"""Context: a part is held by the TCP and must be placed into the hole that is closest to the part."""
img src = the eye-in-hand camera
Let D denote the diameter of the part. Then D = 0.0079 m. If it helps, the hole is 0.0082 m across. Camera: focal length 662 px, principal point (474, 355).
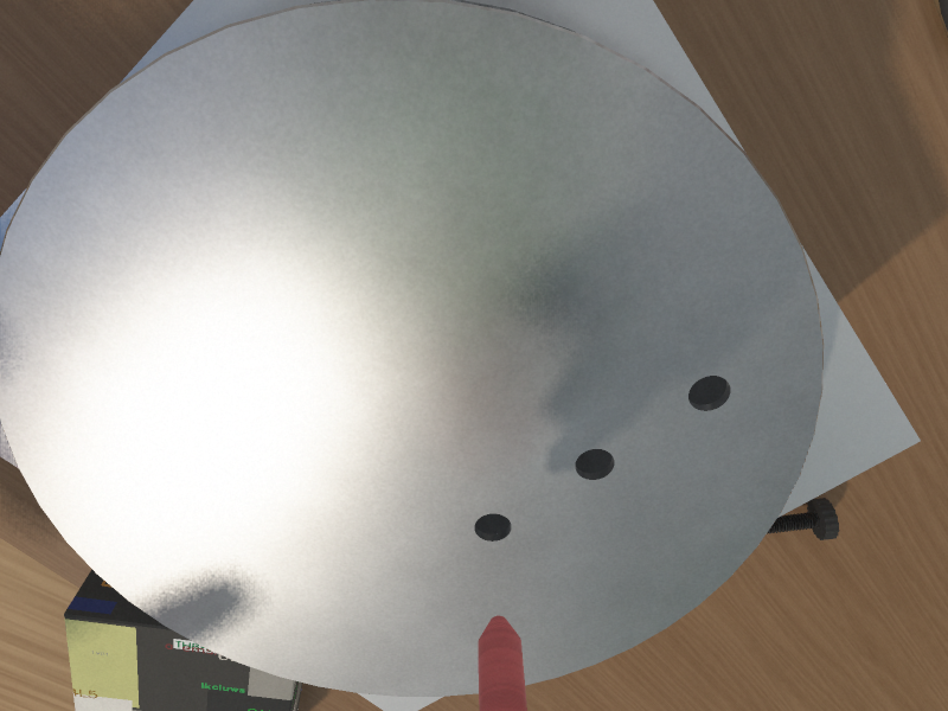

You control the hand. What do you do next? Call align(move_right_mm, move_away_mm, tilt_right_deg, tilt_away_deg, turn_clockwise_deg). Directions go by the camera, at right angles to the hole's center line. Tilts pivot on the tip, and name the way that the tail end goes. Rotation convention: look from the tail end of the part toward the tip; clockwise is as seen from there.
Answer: align(0.0, 0.1, 0, 0, 0)
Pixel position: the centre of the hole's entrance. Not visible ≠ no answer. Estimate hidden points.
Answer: (492, 527)
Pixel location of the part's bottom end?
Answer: (498, 621)
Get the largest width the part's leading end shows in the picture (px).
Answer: 16
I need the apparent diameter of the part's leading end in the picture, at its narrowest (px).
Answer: 11
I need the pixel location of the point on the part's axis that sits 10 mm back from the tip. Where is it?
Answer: (501, 669)
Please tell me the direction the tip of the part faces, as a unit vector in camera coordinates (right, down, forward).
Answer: [-0.01, -0.49, 0.87]
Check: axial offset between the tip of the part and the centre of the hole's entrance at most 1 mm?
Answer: No
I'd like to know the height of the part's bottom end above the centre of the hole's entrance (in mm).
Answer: 24
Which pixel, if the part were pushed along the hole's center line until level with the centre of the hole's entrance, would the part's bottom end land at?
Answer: (492, 527)
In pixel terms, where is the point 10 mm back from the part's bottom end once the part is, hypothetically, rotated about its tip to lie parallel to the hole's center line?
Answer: (501, 669)
